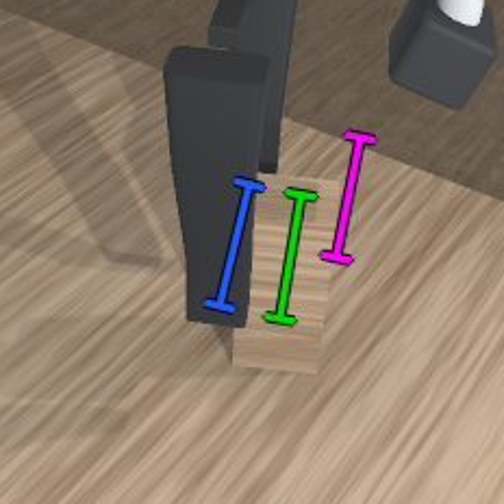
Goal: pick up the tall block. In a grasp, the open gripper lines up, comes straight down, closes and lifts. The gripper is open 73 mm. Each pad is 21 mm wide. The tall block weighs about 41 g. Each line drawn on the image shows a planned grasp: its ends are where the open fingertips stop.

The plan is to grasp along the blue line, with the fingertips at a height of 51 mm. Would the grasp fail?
No
